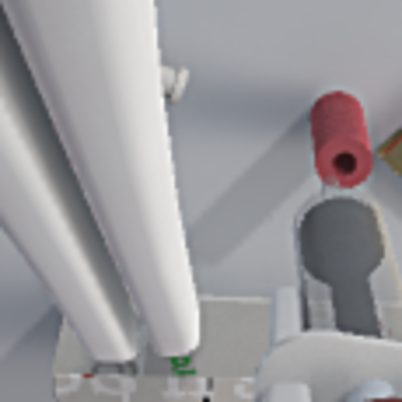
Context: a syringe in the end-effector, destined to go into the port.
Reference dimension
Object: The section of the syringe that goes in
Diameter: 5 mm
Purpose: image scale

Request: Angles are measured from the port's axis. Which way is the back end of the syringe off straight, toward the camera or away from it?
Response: Toward the camera, by 4°.

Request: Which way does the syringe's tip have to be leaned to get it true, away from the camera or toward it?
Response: Toward

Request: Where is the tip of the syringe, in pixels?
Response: (329, 184)

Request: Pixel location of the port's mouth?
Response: (344, 164)

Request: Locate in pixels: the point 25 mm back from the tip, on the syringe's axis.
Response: (340, 241)

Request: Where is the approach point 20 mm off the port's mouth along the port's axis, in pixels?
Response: (352, 214)

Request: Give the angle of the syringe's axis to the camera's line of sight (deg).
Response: 27

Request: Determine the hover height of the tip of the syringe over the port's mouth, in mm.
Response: 3.6

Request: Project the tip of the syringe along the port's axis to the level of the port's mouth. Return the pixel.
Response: (328, 175)

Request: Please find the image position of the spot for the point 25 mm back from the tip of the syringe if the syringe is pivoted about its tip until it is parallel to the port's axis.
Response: (338, 250)

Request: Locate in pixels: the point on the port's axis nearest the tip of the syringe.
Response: (345, 172)
